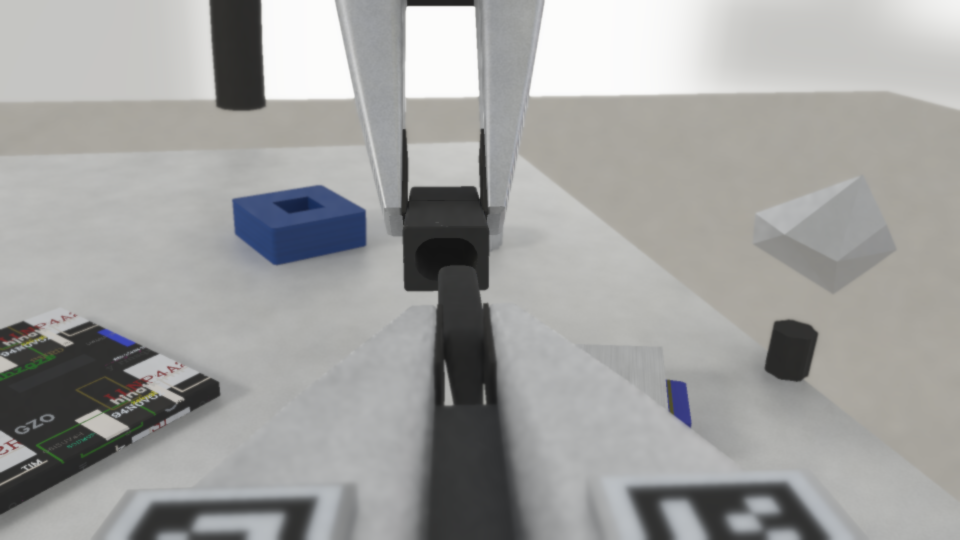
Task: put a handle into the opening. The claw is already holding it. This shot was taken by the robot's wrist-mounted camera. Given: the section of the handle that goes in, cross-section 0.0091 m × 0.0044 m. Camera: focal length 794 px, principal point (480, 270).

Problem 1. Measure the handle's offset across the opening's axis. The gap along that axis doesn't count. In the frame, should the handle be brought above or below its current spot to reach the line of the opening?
Above
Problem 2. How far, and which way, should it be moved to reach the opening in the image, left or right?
2.5 mm left
